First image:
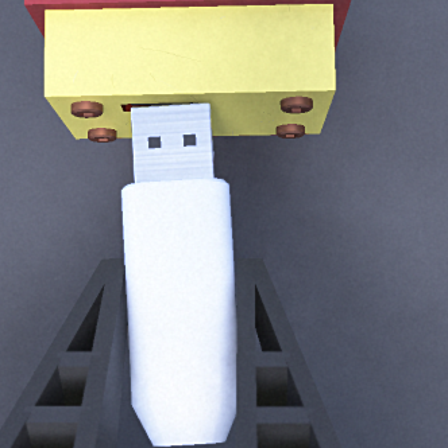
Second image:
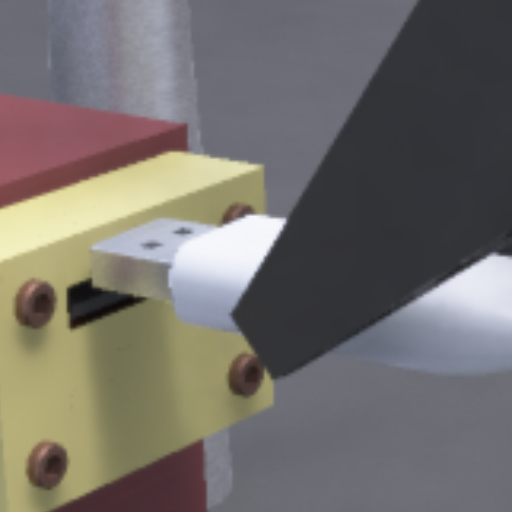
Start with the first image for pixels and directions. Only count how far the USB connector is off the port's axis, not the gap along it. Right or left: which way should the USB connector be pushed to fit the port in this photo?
It should be pushed to the left.
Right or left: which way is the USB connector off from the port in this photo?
It's off to the right.
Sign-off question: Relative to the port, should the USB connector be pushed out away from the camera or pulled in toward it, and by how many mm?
Out away from the camera, 5 mm
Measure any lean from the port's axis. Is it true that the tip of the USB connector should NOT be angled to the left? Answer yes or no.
yes
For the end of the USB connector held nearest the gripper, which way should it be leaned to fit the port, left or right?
left
